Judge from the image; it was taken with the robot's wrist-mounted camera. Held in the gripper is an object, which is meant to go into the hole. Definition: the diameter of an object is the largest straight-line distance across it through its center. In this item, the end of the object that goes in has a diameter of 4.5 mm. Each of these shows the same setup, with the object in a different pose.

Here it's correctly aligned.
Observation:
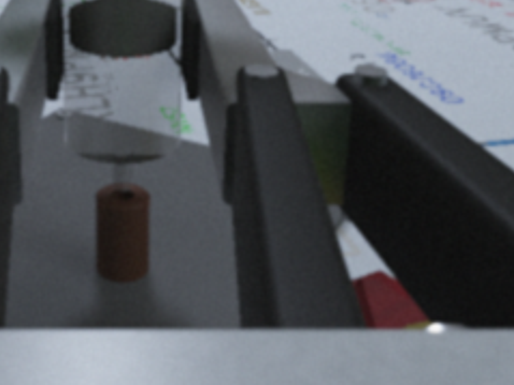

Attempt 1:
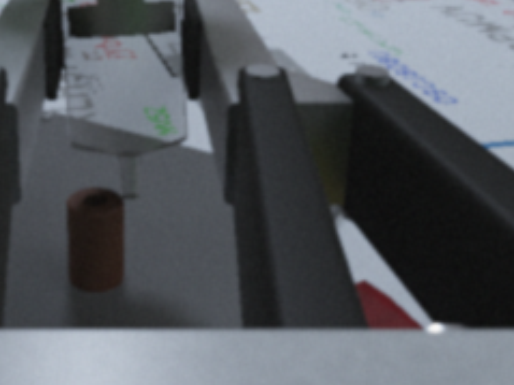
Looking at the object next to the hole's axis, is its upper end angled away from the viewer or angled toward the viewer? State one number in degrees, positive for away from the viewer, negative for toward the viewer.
+14.9

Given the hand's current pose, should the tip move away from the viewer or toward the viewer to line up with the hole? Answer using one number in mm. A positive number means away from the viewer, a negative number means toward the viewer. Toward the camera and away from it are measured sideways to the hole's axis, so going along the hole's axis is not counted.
+0.6
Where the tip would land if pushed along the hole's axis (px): (131, 201)

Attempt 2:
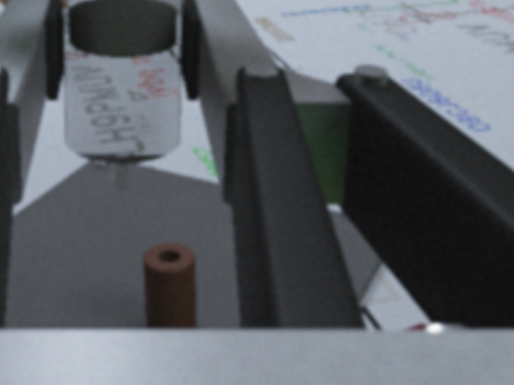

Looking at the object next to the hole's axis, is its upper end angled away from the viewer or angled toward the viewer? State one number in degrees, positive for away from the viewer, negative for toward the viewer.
-0.1

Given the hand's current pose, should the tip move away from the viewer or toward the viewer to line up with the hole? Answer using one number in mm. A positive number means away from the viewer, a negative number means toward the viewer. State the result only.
+2.7
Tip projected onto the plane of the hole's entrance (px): (127, 265)

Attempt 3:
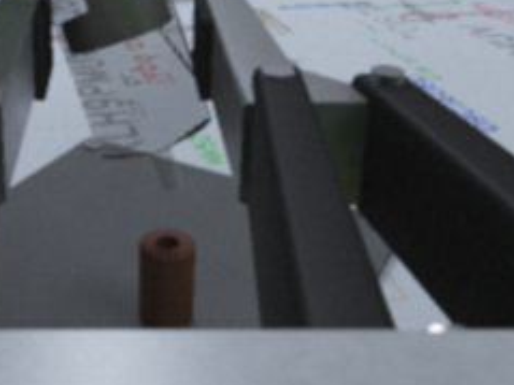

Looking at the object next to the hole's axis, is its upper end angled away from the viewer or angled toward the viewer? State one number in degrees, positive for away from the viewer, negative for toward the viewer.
+9.5

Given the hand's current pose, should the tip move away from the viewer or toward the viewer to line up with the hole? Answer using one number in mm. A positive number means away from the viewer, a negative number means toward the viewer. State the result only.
-1.8
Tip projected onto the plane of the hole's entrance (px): (171, 237)
